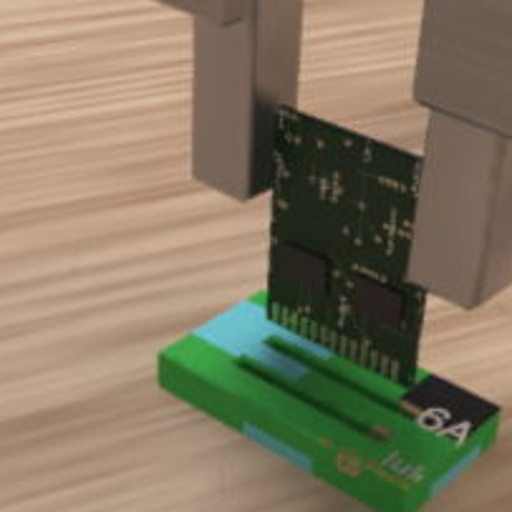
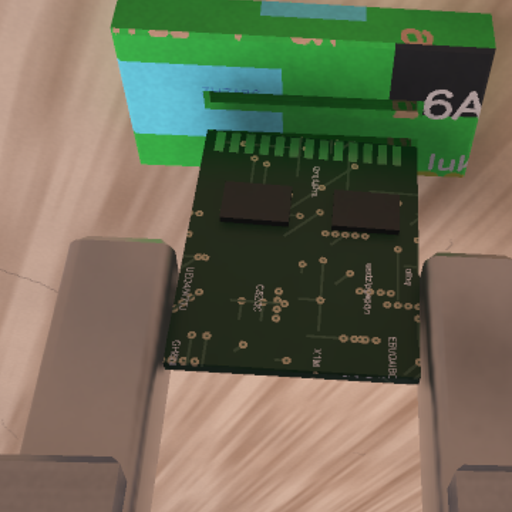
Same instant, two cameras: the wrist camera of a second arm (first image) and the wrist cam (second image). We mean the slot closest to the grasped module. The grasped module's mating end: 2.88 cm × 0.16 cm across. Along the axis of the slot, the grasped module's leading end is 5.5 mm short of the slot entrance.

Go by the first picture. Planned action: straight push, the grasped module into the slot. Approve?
Not yet. Swing the grasped module's tail end 3 degrees nearer to the camera, pivoting on its leading end. Move the grasped module 0.8 mm to the right and 1.2 mm further from the camera. Then guide it straight in.
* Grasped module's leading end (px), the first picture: (337, 351)
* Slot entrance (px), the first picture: (340, 376)
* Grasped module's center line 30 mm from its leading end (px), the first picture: (353, 176)
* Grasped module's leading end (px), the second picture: (313, 141)
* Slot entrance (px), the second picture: (314, 105)
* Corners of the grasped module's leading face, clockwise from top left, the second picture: (207, 128), (417, 145), (415, 153), (208, 136)
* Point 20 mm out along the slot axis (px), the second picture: (309, 218)
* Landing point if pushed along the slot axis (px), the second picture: (314, 112)
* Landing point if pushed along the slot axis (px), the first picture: (334, 379)
